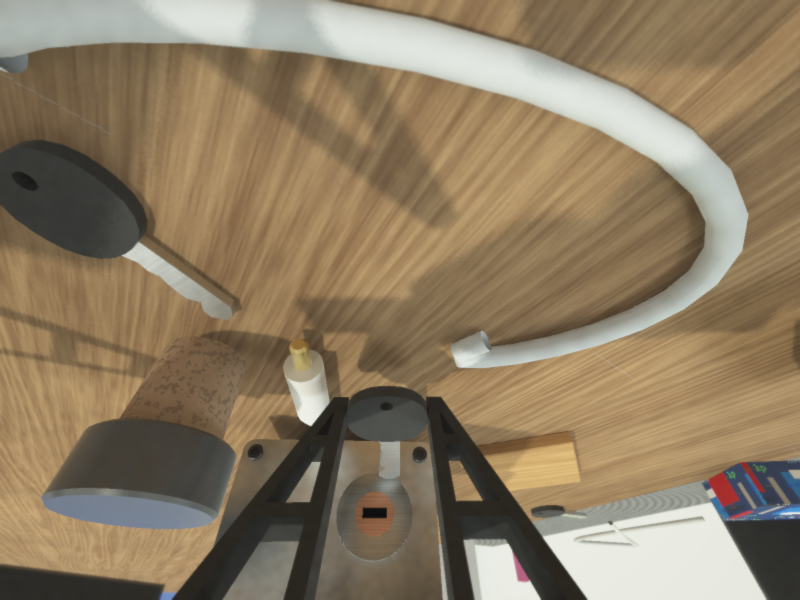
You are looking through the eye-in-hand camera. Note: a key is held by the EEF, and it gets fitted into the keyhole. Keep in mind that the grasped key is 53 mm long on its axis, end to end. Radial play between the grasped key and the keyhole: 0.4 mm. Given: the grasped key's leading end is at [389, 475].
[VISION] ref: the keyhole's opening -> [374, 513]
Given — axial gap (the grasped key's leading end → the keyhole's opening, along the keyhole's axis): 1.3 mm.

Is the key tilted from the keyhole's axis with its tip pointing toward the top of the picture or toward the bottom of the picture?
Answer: down
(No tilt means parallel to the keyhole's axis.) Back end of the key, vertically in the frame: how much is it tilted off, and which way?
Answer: 7.7°, up
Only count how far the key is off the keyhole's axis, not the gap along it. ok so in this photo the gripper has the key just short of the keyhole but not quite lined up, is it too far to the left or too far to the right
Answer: too far to the right
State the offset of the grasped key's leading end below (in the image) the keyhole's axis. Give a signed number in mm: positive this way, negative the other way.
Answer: -12
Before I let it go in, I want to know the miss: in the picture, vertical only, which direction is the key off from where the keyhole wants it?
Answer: Up
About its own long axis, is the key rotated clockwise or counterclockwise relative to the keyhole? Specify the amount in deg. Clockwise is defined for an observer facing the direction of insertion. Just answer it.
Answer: 0.0°
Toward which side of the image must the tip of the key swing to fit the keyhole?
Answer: Left
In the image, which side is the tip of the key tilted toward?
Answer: Right
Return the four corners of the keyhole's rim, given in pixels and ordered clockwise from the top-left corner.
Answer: [362, 507], [386, 507], [386, 518], [362, 518]
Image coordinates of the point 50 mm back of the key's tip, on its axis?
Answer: [386, 396]
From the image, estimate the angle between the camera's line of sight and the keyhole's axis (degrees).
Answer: 11.5°
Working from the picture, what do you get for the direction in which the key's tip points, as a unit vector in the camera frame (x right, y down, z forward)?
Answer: [0.00, 0.78, 0.62]
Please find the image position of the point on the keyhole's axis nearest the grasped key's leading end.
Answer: [374, 512]
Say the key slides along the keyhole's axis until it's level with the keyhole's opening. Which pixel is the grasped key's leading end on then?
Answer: [389, 476]
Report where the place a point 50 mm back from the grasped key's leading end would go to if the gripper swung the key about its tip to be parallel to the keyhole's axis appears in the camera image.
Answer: [396, 418]
